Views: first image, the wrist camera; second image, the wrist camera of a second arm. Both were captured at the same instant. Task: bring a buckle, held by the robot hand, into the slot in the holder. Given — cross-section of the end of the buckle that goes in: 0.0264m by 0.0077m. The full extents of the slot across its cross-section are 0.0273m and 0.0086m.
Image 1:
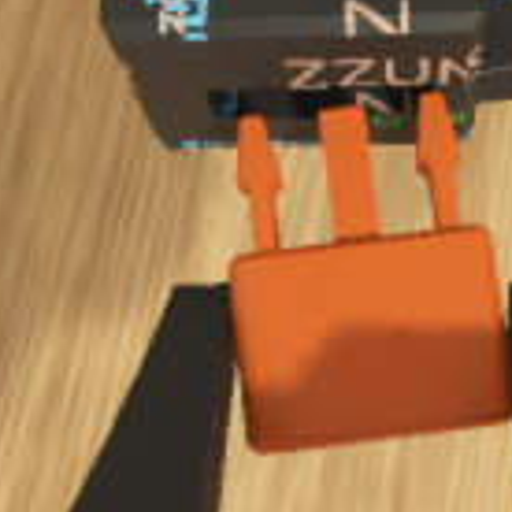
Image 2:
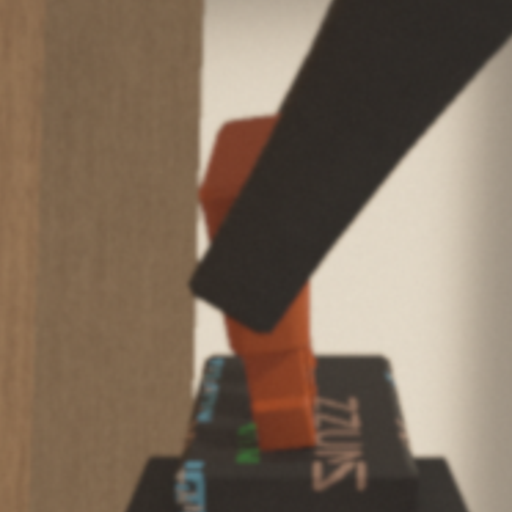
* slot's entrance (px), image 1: (321, 102)
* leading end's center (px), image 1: (341, 115)
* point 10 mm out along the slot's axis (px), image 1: (320, 179)
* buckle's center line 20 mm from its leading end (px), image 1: (363, 279)
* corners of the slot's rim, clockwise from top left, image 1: (203, 89), (435, 83), (434, 115), (214, 120)
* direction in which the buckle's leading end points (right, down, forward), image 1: [-0.13, -0.97, 0.21]
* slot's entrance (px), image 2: (286, 407)
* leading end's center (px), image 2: (289, 402)
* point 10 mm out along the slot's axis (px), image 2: (285, 346)
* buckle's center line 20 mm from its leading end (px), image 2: (269, 279)
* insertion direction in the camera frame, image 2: [0.00, 0.90, 0.44]
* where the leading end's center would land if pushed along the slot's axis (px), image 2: (289, 414)
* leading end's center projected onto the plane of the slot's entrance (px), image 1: (341, 100)
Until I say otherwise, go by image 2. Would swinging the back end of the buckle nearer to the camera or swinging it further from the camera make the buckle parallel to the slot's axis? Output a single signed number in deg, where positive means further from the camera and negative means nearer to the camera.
+7
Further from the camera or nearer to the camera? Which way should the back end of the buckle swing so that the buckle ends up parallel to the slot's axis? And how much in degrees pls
7° further
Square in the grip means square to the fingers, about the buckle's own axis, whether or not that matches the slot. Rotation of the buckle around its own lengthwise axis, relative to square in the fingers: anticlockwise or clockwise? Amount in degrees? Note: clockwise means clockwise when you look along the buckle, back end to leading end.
1° anticlockwise
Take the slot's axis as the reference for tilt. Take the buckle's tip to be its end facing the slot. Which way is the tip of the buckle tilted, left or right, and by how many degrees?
Right, 8 degrees
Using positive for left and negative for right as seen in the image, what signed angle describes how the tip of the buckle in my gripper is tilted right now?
-8°
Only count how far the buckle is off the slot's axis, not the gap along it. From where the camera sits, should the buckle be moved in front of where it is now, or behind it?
behind
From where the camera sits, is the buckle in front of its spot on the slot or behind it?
in front
